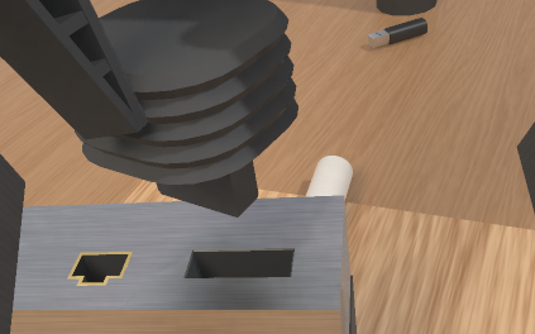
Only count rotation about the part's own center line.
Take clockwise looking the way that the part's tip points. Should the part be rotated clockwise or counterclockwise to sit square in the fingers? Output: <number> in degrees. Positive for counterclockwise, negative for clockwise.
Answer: +11.4
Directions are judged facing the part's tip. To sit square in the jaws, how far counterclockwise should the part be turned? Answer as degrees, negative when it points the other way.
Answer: -11.4
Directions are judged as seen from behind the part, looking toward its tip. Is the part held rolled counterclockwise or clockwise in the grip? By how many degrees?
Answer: 11.4° clockwise
